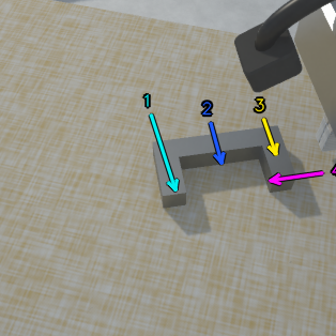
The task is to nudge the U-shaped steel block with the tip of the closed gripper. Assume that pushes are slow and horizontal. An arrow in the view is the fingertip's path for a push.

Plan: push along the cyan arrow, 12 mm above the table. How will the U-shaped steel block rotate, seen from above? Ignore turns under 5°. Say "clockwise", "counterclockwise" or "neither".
counterclockwise

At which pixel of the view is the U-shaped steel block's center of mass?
[220, 159]

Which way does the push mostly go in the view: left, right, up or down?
down

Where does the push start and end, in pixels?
From [151, 115] to [175, 189]
